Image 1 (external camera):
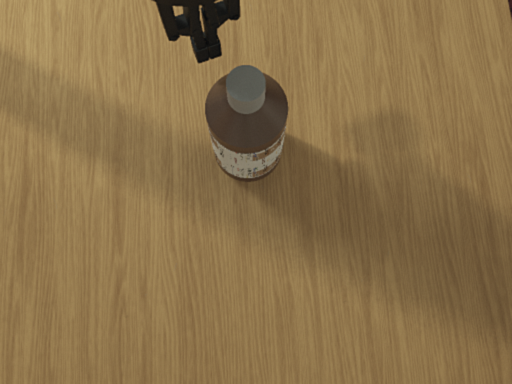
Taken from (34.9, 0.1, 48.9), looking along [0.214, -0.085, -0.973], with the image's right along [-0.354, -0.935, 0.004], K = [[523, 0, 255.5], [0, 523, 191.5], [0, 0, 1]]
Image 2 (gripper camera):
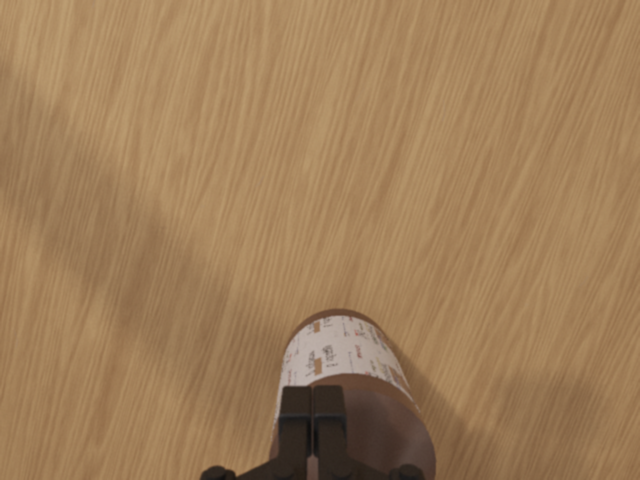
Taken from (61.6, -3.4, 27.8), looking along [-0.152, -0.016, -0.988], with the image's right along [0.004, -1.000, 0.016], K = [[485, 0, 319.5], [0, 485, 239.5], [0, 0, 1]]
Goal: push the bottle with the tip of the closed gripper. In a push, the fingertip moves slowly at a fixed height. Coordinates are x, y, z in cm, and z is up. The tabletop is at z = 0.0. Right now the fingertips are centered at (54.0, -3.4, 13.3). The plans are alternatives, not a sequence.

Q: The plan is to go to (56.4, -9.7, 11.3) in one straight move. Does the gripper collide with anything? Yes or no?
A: No

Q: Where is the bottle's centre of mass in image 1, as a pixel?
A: (247, 127)

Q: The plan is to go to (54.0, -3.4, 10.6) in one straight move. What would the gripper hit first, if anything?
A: Nothing

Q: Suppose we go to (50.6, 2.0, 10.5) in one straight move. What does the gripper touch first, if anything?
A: Nothing
